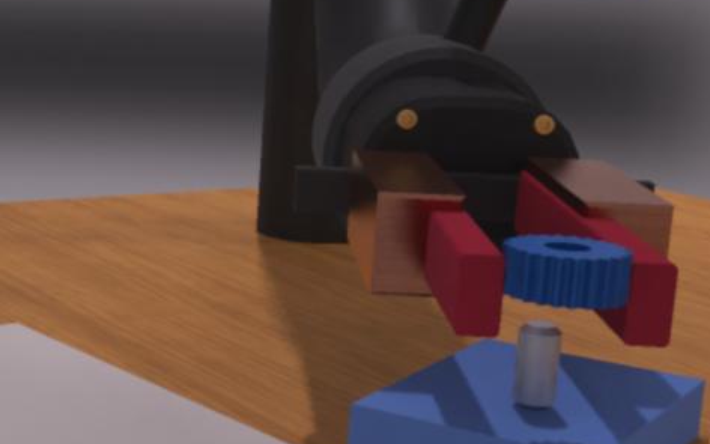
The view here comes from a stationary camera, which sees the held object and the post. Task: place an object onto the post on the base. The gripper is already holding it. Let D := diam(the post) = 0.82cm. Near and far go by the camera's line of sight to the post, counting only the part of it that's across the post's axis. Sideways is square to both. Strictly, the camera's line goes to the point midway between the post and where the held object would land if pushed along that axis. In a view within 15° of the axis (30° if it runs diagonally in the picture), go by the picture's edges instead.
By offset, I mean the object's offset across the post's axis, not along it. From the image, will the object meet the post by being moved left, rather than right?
Yes
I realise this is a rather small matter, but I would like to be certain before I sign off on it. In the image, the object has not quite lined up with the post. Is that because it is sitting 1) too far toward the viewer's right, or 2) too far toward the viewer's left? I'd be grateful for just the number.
1
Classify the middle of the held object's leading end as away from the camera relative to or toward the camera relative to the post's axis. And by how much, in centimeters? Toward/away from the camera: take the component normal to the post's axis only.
1.46 cm toward
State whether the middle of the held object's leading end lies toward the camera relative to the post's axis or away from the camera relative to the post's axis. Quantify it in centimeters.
1.46 cm toward
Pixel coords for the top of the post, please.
[541, 324]
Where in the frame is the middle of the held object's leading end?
[562, 294]
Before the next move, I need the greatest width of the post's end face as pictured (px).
29
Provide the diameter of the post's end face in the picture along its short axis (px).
6
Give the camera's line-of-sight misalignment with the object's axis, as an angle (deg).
78
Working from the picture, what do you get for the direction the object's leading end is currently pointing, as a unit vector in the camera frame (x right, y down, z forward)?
[-0.02, 0.98, 0.22]
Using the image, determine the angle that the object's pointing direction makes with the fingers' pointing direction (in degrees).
90
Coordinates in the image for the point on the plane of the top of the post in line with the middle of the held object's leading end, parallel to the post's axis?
[557, 344]
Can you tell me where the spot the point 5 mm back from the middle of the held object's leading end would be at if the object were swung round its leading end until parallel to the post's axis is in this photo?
[565, 268]
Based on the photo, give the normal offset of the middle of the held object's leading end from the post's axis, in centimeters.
1.50
